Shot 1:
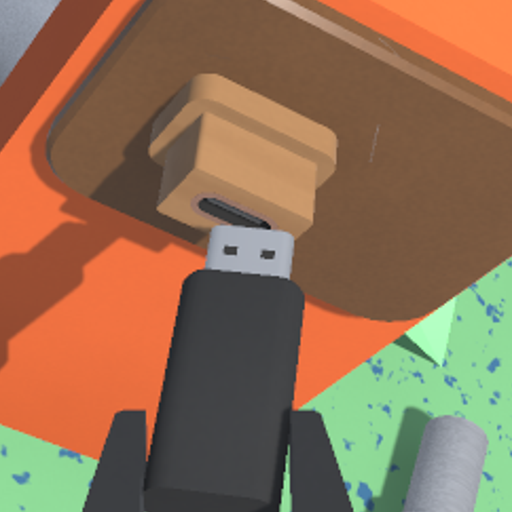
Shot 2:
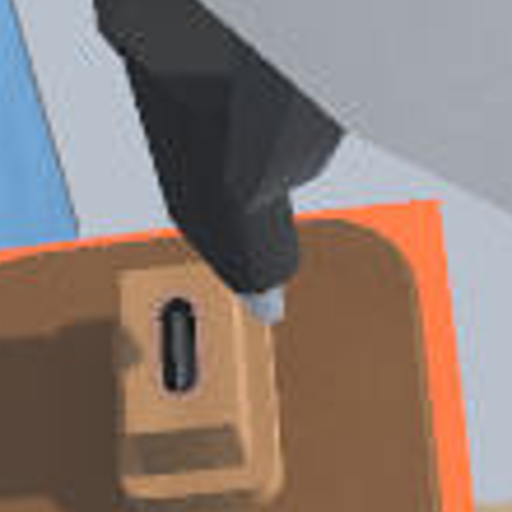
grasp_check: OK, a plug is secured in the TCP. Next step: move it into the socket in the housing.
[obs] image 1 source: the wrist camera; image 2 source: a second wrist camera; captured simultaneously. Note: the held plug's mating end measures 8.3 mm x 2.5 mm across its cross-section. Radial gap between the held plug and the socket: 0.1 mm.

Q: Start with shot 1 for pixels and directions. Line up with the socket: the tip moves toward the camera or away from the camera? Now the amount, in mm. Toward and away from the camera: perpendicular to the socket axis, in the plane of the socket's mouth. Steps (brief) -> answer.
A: Shot 1: tip at [252, 234], socket at [234, 216]
Shot 2: tip at [246, 285], socket at [178, 345]
Let g be the gap along the axis, d the offset away from shot 1's camera, and s the offset to the right in shot 1
s ≈ 2.1 mm
In shot 1 it looks 1.5 mm out along the axis: 0.79 g + 0.62 d - 0.01 s = 1.5
In shot 2 it looks 6.3 mm across the axis (right is positive): -0.97 d + 0.24 s = 6.3
Solving: g = 6.6 mm, d = -6.0 mm
Answer: away, 6.0 mm
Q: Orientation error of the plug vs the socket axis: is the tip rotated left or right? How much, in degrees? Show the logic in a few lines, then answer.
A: Tip at [252, 234]
20 mm back along its center line: [225, 408]
If it were straight, that would be at [232, 411]
The difference has a component of 7.5 px left
At about 11.27 px/mm, that's 7.5 / 11.27 = 0.7 mm
Its back end leans asin(0.7 / 20) = 2° that way, so its tip points right
Answer: right, 2 degrees
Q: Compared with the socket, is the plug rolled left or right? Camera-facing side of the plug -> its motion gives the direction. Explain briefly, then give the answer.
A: Across its tip, its midline runs from [212, 229] to [294, 238]
Matched to the socket, that would run from [217, 217] to [287, 251]
So it's rolled about 31° left
Answer: left
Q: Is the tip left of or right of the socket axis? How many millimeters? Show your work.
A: Tip at [252, 234], socket at [234, 216]
Gap along the axis ≈ 6.7 mm
Pushed straight in, it lands at [258, 182]
Its miss has a component of 20.1 px right
Scale that way ≈ 9.6 px/mm
Offset = 20.1 / 9.6 = 2.1 mm
Answer: right, 2.1 mm
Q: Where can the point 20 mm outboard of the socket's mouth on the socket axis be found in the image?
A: [213, 378]
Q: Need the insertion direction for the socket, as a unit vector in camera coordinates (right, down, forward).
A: [0.11, -0.74, 0.66]
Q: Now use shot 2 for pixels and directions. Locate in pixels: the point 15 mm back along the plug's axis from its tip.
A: [219, 174]
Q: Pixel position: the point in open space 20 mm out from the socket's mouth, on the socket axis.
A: [134, 215]
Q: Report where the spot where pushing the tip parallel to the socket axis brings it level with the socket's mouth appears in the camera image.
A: [257, 326]
